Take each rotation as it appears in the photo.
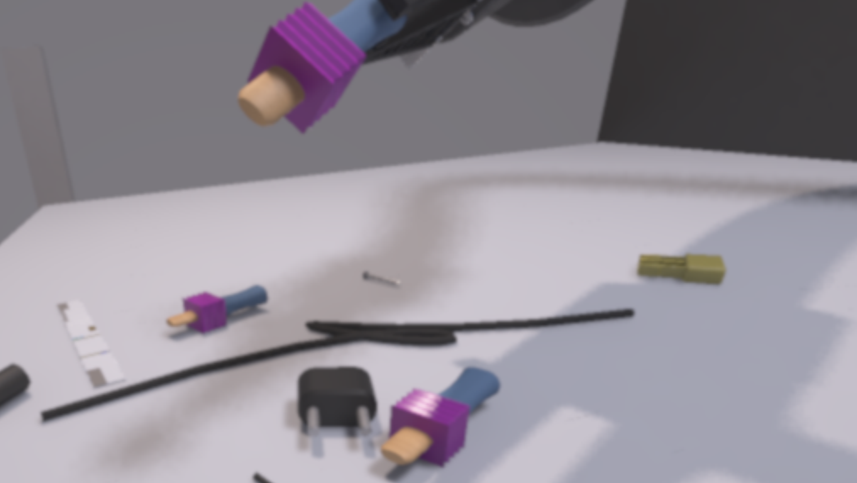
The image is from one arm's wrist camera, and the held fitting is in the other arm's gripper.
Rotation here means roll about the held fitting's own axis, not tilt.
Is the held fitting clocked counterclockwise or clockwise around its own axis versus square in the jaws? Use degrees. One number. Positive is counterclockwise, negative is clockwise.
+9
